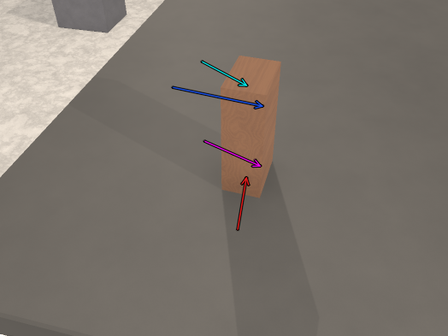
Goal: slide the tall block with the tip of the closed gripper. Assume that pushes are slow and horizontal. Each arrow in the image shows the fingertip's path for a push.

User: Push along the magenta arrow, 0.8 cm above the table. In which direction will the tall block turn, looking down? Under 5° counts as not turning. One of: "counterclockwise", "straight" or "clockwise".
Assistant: clockwise
